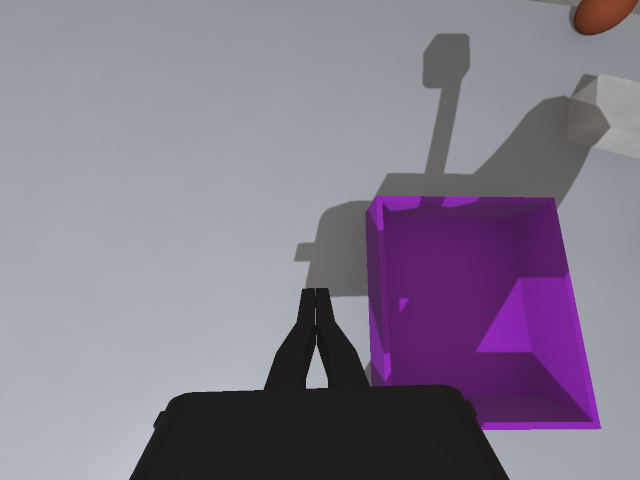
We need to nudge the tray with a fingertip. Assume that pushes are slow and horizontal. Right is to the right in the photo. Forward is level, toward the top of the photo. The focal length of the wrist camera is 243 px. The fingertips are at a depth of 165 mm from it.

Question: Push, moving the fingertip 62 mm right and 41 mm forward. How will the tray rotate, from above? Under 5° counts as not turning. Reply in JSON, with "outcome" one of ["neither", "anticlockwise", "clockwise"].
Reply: {"outcome": "clockwise"}

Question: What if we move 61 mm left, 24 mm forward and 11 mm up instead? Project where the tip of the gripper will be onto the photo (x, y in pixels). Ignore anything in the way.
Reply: (221, 263)

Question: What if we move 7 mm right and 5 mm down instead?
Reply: (324, 299)
